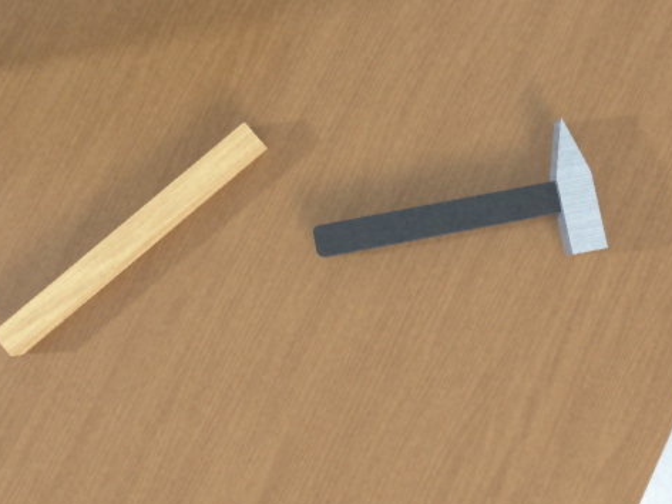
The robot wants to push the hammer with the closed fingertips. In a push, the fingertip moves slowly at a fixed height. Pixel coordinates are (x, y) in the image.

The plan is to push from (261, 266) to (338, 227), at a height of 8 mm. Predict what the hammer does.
It slides along with almost no turn.
